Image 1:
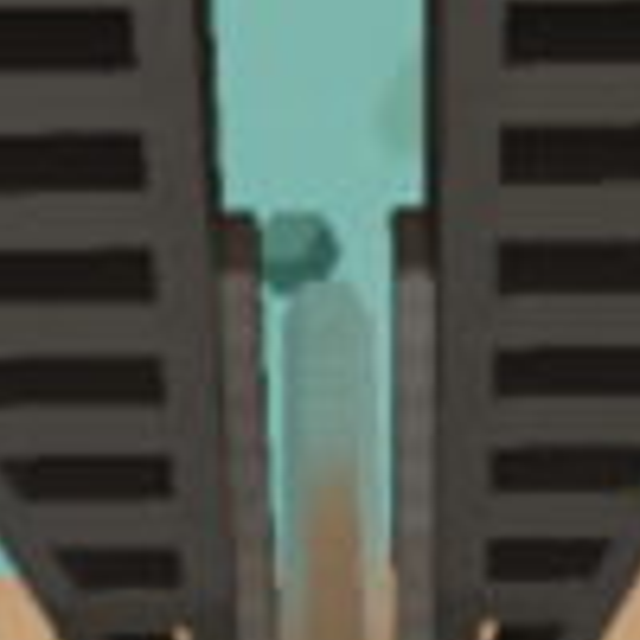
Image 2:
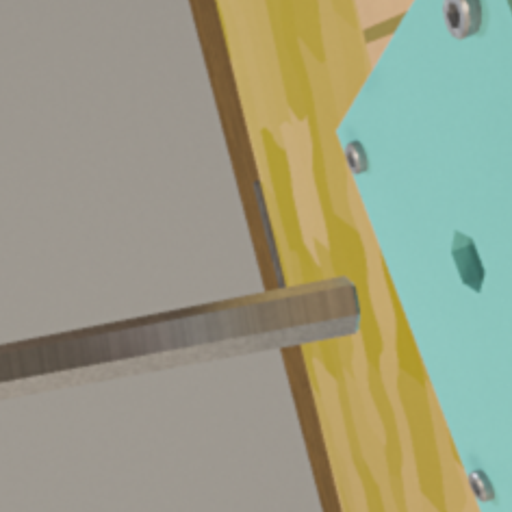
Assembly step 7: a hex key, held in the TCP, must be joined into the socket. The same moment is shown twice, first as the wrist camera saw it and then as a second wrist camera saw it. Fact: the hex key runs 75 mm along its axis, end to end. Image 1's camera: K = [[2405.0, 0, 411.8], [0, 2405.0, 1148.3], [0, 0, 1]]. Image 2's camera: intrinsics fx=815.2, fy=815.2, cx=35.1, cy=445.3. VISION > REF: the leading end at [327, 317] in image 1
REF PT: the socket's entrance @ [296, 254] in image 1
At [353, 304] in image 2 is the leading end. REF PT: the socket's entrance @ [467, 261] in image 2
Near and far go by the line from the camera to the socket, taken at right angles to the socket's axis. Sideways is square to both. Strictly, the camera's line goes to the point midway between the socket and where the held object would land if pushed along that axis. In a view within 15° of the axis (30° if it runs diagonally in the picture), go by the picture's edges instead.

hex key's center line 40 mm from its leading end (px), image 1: [334, 601]
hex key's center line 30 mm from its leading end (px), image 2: [77, 357]
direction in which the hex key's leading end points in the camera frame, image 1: [-0.04, -0.66, 0.75]
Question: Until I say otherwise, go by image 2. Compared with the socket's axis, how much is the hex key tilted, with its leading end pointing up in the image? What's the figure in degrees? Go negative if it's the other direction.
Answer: -10
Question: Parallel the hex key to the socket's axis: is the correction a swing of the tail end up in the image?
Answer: no
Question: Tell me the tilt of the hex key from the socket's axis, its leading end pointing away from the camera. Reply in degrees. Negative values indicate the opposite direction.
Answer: -2
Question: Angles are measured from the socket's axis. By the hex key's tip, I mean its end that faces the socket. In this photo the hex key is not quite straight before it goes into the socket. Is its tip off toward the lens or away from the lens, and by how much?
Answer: Toward the lens, 2°
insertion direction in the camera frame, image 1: [-0.21, -0.63, 0.74]
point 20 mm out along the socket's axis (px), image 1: [349, 360]
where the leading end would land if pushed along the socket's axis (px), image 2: [467, 261]
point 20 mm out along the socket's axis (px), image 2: [280, 331]
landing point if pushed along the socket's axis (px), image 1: [296, 255]
